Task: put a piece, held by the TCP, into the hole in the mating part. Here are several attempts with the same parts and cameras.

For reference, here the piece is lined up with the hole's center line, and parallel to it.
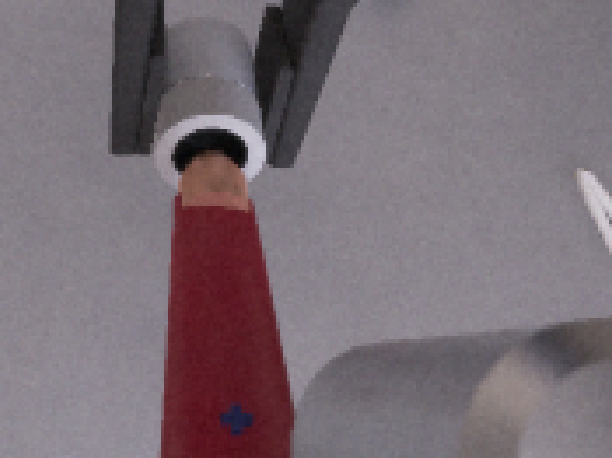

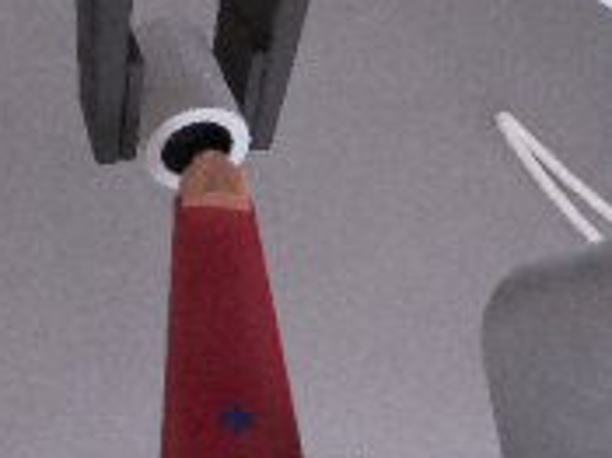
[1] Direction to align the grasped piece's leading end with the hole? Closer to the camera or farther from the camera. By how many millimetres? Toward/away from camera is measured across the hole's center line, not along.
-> Farther, 1.5 mm
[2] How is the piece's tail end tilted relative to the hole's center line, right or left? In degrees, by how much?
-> Left, 12°
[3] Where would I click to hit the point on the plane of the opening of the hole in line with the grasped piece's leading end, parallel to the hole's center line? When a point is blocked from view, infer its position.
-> x=202, y=140

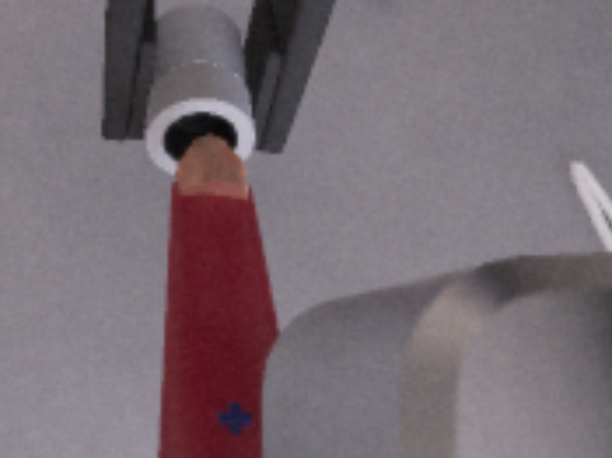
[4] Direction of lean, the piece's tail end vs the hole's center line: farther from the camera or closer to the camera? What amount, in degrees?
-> Farther, 3°
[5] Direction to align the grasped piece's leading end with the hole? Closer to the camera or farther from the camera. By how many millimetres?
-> Farther, 3.0 mm
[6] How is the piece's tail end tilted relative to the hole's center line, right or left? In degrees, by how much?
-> 0°
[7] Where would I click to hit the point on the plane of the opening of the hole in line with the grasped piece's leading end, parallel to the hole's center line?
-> x=207, y=125

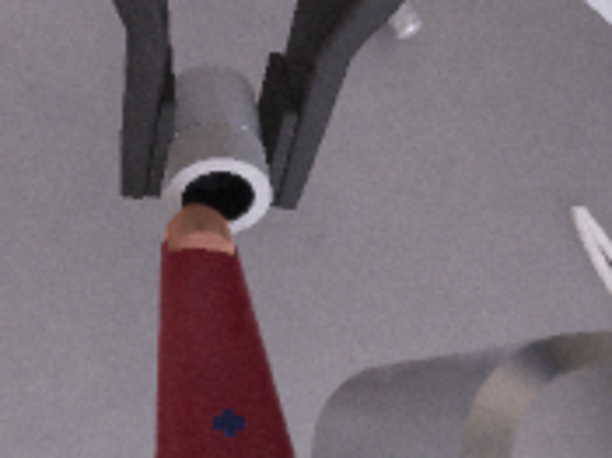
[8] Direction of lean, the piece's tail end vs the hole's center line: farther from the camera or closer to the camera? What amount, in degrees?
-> Closer, 9°
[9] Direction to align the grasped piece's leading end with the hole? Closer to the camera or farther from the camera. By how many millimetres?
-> Closer, 1.6 mm
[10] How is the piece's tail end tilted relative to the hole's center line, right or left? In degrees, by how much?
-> Right, 2°
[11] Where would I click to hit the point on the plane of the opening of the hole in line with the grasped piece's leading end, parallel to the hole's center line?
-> x=194, y=208

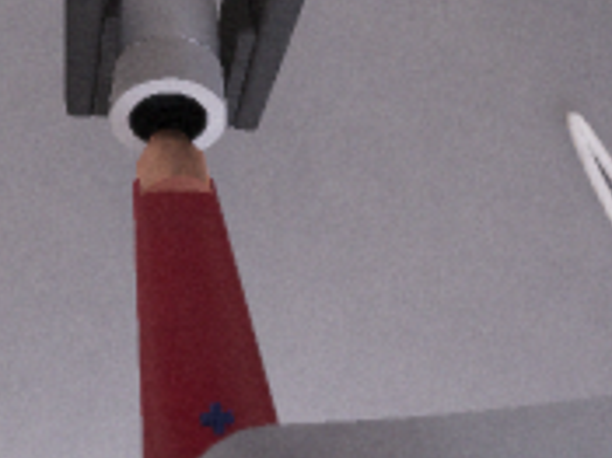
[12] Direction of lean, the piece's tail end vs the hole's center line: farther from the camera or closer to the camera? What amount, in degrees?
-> 0°
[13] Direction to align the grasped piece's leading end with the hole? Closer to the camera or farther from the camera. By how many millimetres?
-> Closer, 2.7 mm
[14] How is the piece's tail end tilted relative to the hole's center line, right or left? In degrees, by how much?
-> Right, 6°
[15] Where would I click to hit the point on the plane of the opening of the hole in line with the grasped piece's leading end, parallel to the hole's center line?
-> x=167, y=133

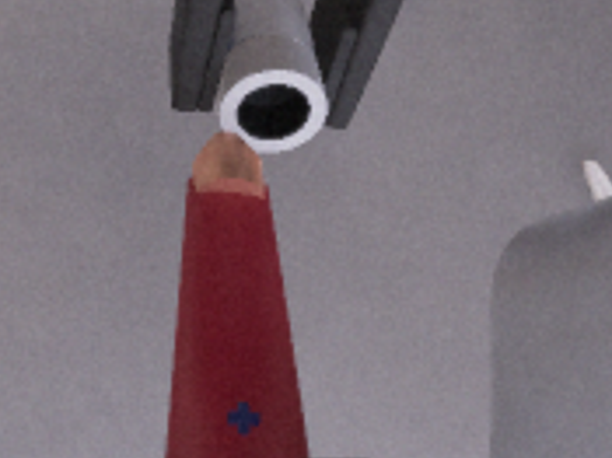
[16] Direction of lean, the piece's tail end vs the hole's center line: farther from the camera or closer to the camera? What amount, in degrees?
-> Farther, 4°
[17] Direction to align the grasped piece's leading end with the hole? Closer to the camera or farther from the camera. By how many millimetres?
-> Farther, 2.0 mm
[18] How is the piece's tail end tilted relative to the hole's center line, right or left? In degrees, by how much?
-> Left, 2°
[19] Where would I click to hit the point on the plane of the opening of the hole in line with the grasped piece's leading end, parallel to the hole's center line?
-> x=222, y=109

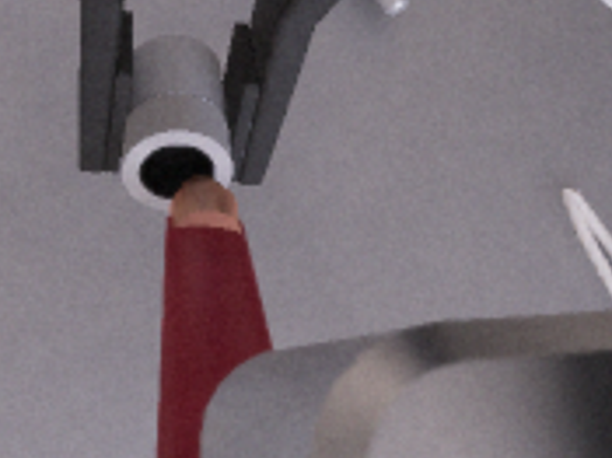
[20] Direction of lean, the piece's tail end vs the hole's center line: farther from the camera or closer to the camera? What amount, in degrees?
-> Closer, 4°
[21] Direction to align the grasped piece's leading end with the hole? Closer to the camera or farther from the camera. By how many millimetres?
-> Closer, 3.0 mm
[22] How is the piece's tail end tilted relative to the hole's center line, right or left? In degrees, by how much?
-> Right, 1°
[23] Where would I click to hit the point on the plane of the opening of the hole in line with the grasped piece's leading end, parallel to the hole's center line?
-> x=201, y=186

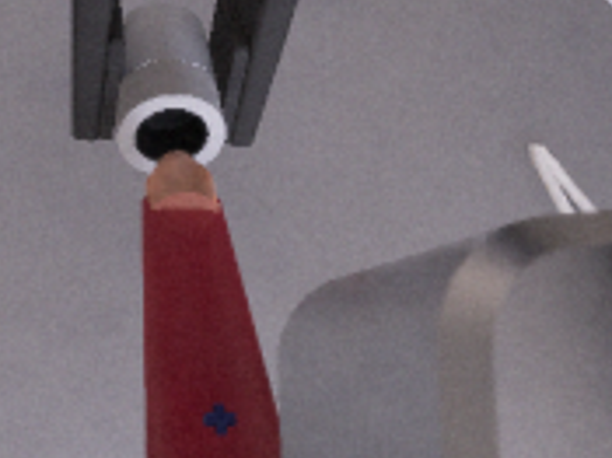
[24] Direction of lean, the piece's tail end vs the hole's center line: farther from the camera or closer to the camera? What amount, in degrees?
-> 0°
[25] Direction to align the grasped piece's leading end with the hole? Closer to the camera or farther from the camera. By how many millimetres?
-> Farther, 0.1 mm
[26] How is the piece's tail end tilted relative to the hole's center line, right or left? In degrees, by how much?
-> 0°
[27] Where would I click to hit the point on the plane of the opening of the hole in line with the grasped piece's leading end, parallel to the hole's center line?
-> x=172, y=136
